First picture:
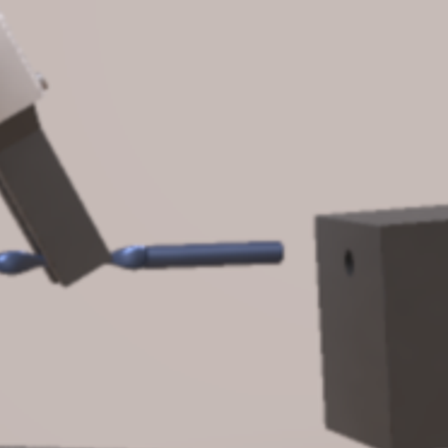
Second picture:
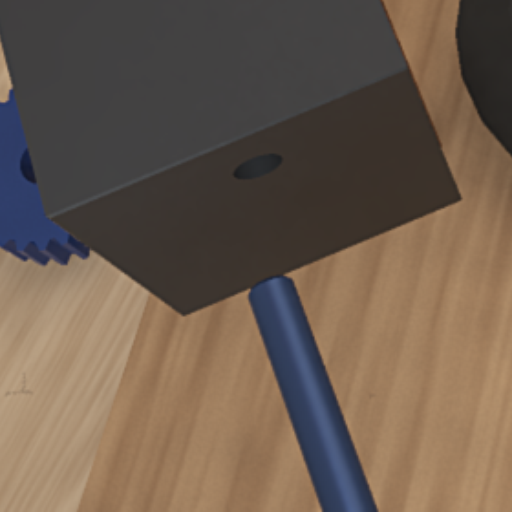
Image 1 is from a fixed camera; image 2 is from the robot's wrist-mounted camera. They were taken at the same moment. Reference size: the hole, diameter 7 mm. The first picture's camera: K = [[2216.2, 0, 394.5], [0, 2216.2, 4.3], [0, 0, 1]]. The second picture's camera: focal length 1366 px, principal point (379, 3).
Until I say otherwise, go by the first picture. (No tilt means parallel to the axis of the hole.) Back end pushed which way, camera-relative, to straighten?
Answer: Away from the camera.
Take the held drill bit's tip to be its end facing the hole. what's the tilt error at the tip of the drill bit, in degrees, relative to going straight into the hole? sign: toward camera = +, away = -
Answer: -1.9°
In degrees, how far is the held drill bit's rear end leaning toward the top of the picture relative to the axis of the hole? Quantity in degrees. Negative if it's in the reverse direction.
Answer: 2.5
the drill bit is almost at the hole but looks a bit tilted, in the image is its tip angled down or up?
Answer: its tip is angled down.
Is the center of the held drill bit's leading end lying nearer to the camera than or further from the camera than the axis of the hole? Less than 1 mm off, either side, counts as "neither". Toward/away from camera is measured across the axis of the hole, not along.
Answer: Further
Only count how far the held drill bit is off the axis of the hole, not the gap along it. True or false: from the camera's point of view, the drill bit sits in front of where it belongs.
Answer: False
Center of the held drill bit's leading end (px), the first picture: (281, 252)
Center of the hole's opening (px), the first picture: (349, 263)
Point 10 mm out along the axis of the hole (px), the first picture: (312, 266)
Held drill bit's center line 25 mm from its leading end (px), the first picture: (188, 256)
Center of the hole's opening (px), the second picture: (258, 166)
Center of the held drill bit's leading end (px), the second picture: (269, 284)
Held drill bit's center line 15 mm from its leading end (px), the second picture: (308, 394)
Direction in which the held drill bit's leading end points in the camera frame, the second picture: [-0.36, -0.79, 0.50]
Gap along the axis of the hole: 17.3 mm
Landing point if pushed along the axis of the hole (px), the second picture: (229, 166)
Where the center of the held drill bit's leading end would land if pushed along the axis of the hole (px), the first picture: (344, 246)
